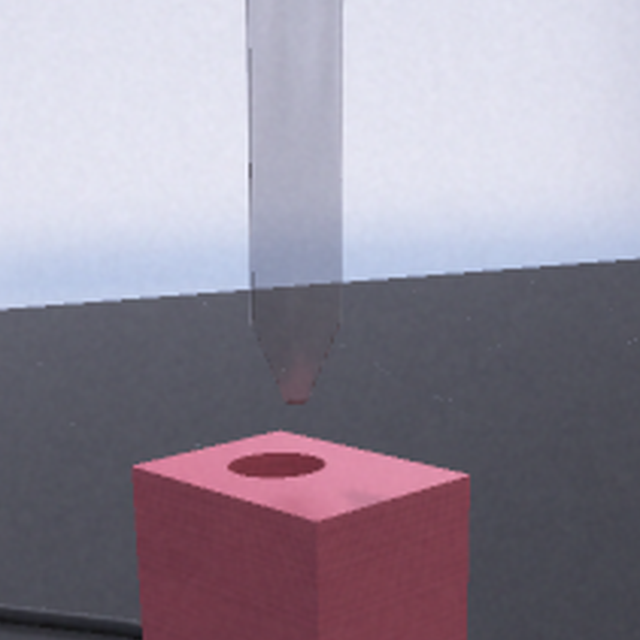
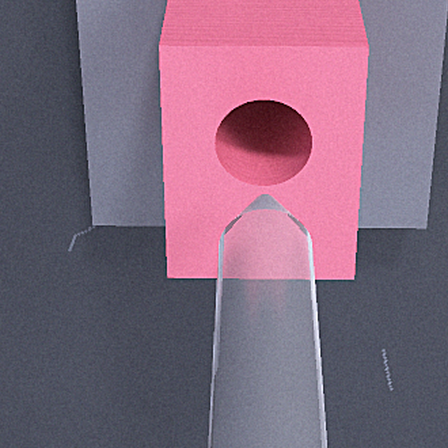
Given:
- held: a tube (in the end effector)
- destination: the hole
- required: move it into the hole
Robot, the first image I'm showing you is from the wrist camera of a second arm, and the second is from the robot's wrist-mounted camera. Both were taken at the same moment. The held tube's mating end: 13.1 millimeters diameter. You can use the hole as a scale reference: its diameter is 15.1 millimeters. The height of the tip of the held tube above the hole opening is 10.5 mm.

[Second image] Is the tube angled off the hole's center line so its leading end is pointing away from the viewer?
No
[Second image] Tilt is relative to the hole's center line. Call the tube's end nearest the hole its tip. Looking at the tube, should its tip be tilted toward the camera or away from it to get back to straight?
away
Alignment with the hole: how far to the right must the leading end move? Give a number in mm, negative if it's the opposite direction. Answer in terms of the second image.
-0.1
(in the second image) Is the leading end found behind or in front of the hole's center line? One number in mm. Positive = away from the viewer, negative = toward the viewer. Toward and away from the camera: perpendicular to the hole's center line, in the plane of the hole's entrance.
+4.5
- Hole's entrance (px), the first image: (276, 464)
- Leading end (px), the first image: (295, 402)
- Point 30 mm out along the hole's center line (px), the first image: (271, 267)
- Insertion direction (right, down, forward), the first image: [0.03, 0.95, 0.31]
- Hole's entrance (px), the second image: (263, 143)
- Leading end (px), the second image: (265, 203)
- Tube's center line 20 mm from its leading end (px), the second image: (265, 284)
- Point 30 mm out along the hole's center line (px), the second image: (264, 250)
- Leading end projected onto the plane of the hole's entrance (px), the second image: (264, 168)
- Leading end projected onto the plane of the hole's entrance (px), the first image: (297, 469)
